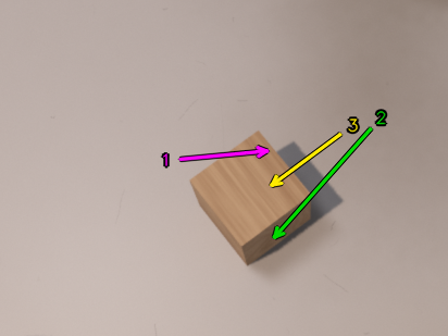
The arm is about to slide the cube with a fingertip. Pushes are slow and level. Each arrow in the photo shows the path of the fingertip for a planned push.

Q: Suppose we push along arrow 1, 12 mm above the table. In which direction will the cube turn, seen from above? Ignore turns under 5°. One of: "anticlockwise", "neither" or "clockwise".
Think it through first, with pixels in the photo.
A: The push goes from (180, 159) to (266, 151).
In the photo, it goes mostly right.
The center of mass is at (252, 200). Projected to the push's height, it's at (253, 204).
The push's line passes above the center of mass.
Pushing right, above the center of mass, turns it clockwise.
Answer: clockwise
